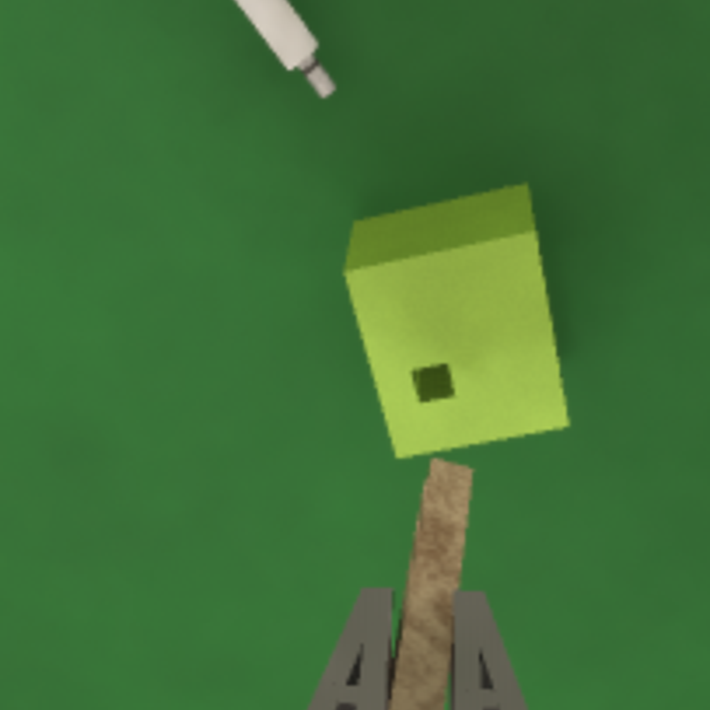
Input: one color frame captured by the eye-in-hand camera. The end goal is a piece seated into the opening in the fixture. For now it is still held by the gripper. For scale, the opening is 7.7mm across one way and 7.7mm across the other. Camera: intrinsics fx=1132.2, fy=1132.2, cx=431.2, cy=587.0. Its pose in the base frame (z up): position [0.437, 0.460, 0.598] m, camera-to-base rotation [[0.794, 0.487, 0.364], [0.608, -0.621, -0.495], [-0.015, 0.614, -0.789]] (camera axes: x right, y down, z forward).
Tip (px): x=447, y=479
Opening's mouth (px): x=433, y=383
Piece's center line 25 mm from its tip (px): x=434, y=564
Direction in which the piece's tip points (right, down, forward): [0.09, -0.63, 0.77]
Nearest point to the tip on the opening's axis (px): x=430, y=477
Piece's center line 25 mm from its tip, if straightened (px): x=447, y=563
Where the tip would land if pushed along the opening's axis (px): x=448, y=385
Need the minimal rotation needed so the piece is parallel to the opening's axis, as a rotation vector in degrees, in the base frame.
[-4, 3, 0]
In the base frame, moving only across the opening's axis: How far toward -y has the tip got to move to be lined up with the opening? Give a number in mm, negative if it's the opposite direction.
+1.5
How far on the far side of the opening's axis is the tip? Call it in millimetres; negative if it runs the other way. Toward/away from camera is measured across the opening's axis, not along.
+0.4
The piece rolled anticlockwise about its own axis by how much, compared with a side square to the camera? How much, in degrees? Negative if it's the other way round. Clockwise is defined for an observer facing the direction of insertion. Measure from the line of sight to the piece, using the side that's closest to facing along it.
-8.0
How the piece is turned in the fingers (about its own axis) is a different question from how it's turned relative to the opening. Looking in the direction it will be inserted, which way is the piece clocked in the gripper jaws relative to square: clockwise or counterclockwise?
Clockwise
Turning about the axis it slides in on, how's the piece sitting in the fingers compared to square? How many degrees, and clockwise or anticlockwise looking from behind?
12.9 degrees clockwise
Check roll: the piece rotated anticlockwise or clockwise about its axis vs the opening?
Clockwise
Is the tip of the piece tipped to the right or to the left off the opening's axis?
Right
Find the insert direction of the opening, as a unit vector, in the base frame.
[0.00, 0.00, -1.00]
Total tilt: 4.7°
